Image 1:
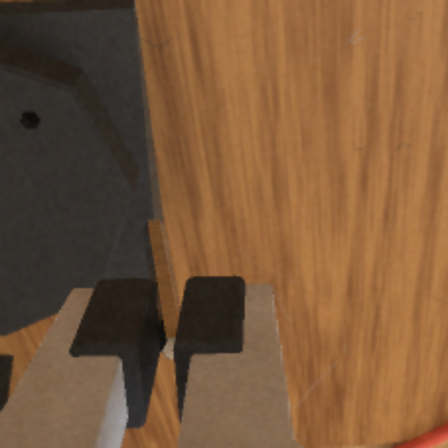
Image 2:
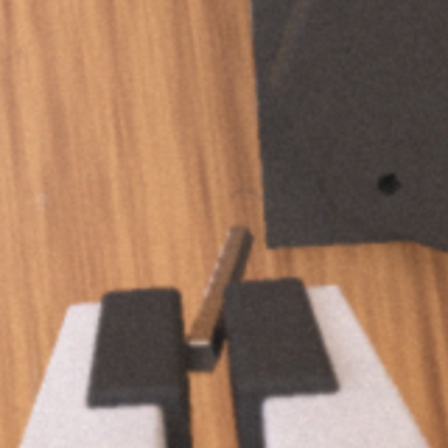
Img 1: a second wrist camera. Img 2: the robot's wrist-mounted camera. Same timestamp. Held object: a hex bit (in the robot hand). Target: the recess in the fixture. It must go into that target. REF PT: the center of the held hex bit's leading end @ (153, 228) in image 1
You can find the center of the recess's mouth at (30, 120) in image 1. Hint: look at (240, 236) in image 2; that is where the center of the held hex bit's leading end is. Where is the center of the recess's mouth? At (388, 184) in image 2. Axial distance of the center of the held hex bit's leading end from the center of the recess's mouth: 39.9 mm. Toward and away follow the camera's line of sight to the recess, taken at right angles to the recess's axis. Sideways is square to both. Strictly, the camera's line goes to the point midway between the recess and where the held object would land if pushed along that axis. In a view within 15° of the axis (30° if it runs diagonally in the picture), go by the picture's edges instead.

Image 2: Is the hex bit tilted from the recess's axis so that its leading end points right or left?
Right
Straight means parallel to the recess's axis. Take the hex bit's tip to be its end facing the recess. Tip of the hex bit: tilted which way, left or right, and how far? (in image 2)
6° to the right
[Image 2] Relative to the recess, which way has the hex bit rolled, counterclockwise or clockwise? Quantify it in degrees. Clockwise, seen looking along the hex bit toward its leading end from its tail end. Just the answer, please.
0 degrees
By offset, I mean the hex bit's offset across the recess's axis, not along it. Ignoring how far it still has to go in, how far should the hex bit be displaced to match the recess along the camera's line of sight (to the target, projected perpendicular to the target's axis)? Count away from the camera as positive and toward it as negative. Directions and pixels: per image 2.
+14.1 mm
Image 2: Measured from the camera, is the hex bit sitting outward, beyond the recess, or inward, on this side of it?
Inward
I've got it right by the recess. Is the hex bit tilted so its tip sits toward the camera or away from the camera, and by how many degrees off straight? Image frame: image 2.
Tip away from the camera, 5°
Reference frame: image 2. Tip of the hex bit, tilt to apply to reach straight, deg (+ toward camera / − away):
5°
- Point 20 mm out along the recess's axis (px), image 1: (10, 153)
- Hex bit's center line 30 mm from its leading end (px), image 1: (171, 328)
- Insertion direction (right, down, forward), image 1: [-0.04, -0.46, 0.89]
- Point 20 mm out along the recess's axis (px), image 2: (412, 225)
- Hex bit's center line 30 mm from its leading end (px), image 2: (207, 335)
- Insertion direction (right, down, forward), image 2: [0.12, -0.30, 0.95]
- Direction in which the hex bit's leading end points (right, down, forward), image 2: [0.24, -0.25, 0.94]
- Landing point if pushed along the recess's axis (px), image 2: (237, 153)
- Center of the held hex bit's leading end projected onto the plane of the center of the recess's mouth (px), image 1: (162, 149)
